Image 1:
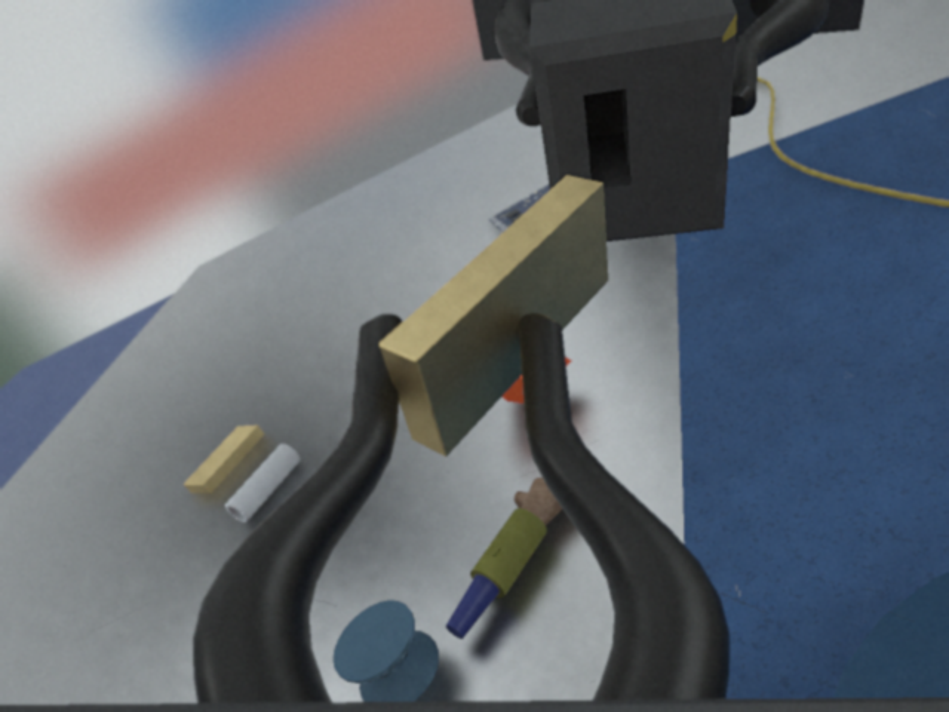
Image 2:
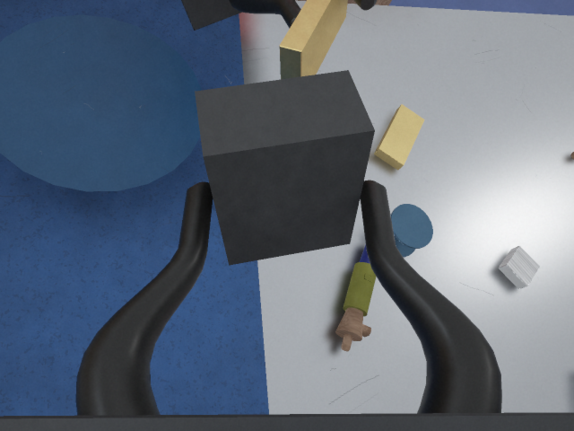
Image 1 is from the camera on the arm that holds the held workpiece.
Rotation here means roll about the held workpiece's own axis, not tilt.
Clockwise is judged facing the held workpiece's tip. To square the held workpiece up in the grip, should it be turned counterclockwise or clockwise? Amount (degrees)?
counterclockwise, 13.0 deg

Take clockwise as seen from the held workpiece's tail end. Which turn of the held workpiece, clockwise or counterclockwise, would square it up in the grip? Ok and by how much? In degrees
clockwise, 13.0 deg

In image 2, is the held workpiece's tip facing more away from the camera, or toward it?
toward
